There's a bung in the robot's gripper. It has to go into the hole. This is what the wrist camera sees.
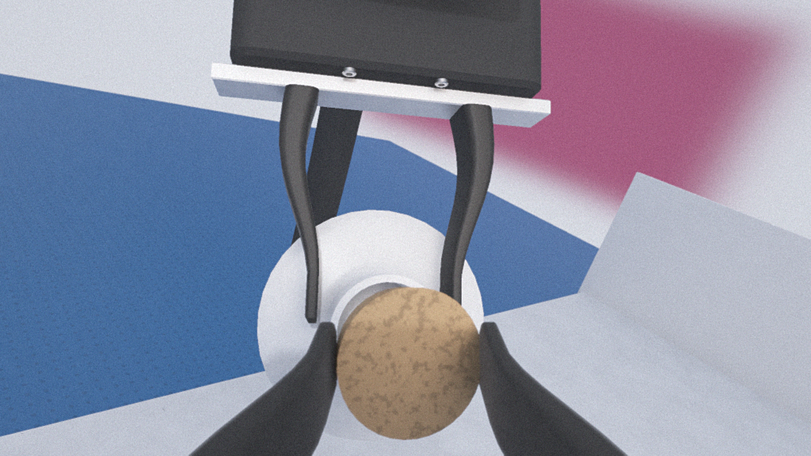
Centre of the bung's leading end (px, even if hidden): (391, 344)
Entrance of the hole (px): (388, 333)
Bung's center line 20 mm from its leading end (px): (410, 360)
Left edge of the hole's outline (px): (336, 335)
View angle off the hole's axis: 13°
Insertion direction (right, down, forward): [-0.21, 0.07, 0.98]
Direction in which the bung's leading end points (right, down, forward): [-0.26, 0.02, 0.97]
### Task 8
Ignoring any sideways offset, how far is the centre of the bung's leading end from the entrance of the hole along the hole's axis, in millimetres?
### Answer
Unclear from nearly end-on: roughly 20 to 37 mm. A side view would settle it.
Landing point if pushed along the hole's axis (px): (376, 331)
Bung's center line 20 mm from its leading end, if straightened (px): (406, 357)
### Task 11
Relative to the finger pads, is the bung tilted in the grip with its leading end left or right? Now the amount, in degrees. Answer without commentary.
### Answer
Left, 15°
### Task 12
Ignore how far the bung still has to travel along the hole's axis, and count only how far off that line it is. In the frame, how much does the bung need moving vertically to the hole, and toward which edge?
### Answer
1 mm, toward the bottom edge
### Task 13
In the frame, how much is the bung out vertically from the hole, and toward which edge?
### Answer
1 mm, toward the top edge
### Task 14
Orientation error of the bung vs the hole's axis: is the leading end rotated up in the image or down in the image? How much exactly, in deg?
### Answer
Up, 3°
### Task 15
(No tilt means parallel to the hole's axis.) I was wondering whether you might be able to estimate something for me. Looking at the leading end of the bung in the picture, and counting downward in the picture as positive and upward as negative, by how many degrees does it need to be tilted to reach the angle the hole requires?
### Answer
+3°
